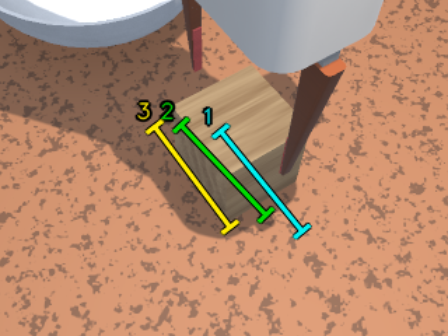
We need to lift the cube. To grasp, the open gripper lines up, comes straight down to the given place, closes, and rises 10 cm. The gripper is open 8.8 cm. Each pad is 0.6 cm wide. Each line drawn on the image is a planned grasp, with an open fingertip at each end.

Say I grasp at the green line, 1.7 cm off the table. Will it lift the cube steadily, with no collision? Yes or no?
Yes
